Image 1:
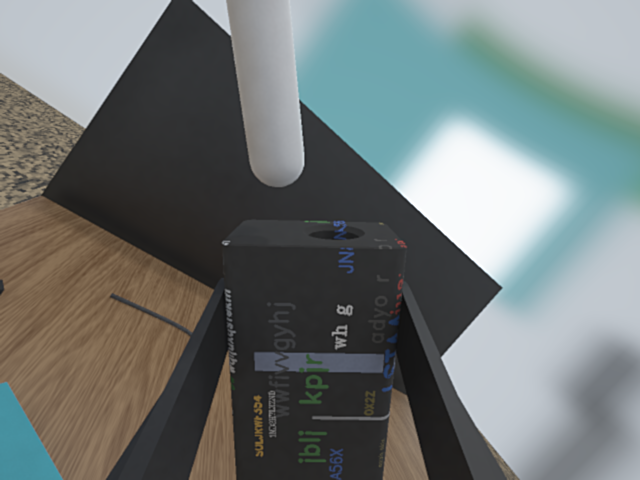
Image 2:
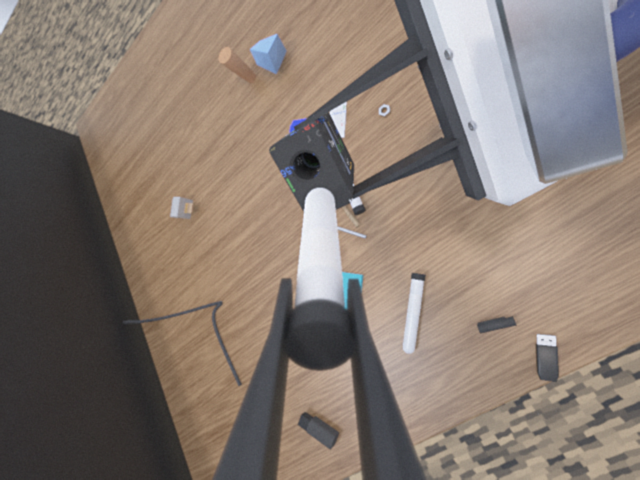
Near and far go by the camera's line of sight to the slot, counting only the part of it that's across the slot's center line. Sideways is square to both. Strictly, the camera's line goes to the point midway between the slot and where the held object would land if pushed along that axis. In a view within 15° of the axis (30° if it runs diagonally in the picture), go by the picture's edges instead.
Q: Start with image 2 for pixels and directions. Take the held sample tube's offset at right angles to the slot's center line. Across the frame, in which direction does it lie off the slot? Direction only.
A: right

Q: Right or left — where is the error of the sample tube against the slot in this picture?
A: Right

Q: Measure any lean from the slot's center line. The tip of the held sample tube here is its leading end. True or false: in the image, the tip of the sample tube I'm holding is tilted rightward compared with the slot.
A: False

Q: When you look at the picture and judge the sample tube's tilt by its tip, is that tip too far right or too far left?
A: The tip is too far left.

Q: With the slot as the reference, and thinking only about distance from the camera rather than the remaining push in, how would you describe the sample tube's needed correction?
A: Closer to the camera

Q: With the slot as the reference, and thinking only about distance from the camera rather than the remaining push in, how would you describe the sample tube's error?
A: Further from the camera than the target

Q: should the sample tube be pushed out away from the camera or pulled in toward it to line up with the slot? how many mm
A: pulled in toward the camera, 6.6 mm
